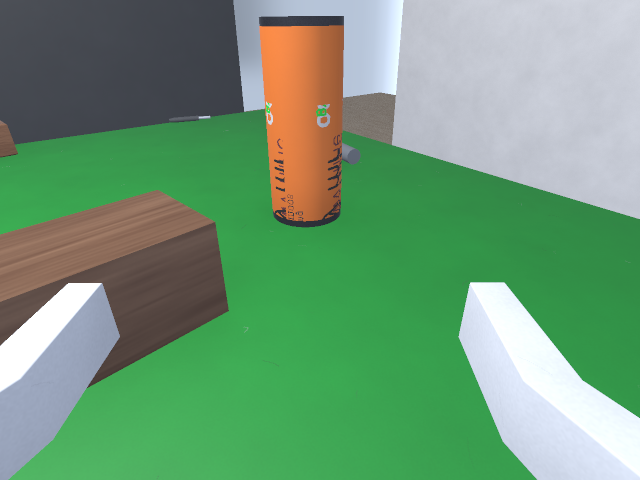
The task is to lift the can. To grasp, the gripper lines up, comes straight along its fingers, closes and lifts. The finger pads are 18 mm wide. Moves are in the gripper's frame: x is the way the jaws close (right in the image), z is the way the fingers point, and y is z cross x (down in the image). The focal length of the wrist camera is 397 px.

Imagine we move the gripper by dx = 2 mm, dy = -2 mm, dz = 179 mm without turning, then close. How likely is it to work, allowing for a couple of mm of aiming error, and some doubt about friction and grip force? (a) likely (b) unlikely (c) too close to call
b

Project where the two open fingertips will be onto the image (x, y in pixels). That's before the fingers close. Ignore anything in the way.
[243, 132] and [382, 131]

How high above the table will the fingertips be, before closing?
69 mm

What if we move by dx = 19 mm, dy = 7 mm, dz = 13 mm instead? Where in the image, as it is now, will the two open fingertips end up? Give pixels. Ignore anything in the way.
[204, 300] and [512, 300]

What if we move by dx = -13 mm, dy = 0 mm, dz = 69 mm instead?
[159, 203] and [379, 202]

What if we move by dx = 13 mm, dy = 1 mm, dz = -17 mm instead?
[135, 363] and [545, 364]

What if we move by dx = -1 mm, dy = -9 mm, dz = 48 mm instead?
[168, 203] and [424, 202]

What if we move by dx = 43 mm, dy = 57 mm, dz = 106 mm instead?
[303, 269] and [465, 269]

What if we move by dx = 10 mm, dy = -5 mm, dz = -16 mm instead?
[117, 341] and [541, 341]

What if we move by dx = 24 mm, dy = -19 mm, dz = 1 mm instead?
[191, 246] and [579, 245]
